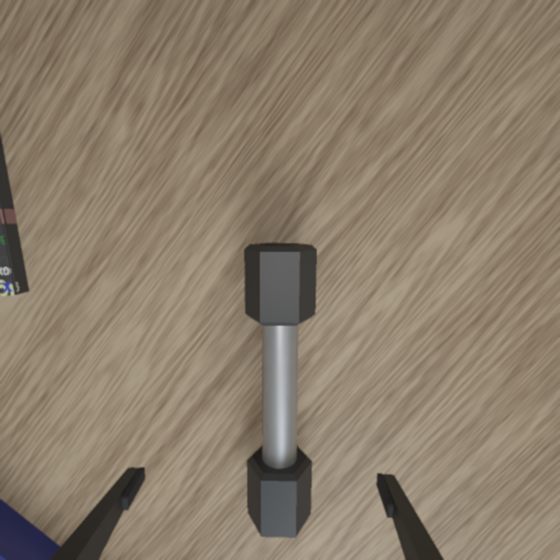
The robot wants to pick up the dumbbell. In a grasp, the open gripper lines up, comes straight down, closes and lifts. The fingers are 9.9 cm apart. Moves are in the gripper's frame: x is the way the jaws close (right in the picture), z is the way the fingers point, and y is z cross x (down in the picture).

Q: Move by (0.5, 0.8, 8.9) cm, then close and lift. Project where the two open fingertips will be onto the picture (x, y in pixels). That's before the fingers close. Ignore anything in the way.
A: (205, 391) and (350, 394)

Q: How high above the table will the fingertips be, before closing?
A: 1.9 cm

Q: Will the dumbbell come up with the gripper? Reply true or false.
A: true

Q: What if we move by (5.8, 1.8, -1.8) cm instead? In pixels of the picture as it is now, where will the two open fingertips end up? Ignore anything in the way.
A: (277, 550) and (536, 558)

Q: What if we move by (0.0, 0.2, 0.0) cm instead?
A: (145, 476) and (375, 483)

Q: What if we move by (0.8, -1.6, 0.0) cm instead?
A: (161, 439) and (396, 445)

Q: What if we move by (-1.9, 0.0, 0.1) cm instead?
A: (103, 470) and (332, 476)
